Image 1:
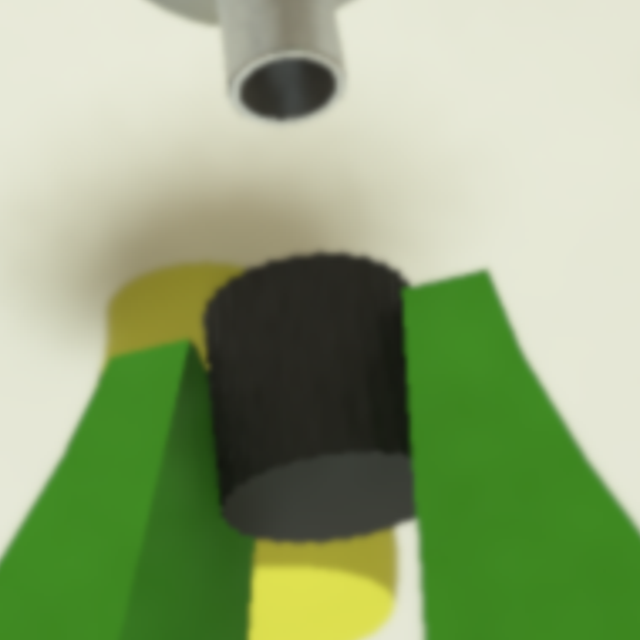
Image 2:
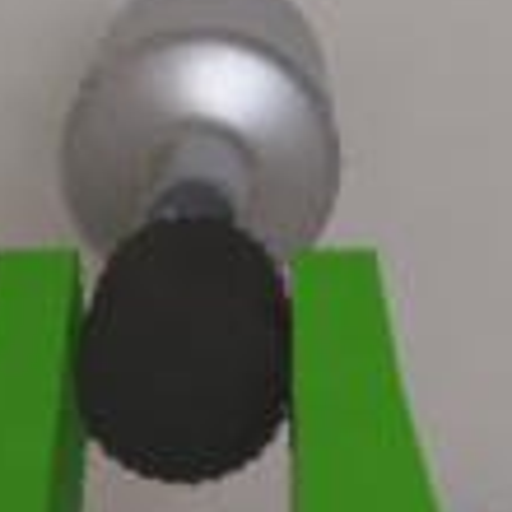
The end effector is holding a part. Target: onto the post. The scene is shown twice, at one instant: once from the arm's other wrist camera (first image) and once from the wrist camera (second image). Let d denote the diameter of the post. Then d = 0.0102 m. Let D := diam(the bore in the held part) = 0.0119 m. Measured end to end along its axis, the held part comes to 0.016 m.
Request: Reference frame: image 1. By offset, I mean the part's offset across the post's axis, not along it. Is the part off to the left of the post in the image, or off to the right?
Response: It's off to the left.
